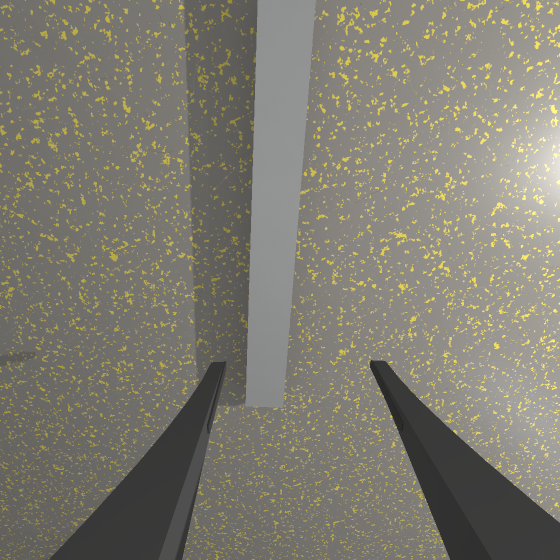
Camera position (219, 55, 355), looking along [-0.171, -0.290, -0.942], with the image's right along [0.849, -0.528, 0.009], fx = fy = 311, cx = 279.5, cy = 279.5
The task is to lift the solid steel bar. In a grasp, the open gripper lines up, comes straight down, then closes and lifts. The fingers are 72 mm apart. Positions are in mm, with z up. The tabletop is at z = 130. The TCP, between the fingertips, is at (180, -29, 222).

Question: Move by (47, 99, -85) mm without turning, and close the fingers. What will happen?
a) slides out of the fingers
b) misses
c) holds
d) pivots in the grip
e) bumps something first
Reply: d

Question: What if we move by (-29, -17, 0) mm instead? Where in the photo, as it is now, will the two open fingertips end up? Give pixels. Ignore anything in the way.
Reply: (200, 412) and (335, 410)
